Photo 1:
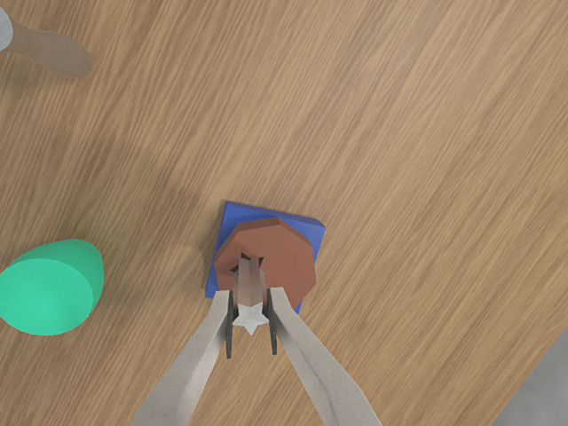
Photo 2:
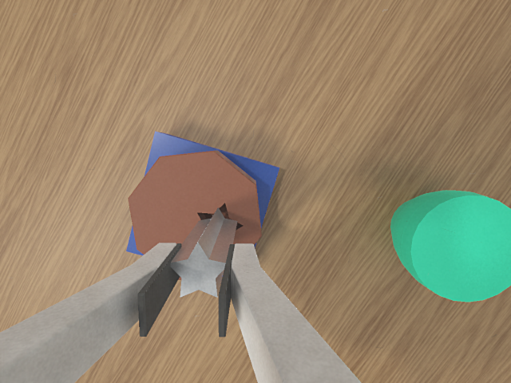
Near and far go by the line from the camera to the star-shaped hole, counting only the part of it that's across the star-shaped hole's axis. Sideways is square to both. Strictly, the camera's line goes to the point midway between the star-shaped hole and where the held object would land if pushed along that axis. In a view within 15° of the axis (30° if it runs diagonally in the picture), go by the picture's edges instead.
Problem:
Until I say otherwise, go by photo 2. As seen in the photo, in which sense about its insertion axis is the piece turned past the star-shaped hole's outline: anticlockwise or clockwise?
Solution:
anticlockwise
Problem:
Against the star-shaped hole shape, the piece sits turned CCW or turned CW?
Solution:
CCW
